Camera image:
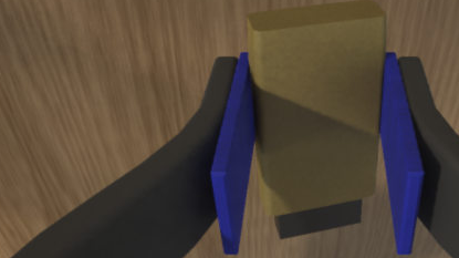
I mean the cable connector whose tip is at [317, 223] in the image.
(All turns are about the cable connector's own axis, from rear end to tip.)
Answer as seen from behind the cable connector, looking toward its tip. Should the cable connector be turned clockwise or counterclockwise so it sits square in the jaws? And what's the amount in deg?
Clockwise, 16 deg
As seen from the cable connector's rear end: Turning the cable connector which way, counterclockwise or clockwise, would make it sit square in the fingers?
Clockwise
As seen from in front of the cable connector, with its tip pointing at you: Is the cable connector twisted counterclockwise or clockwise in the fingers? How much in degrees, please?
Clockwise, 16 deg
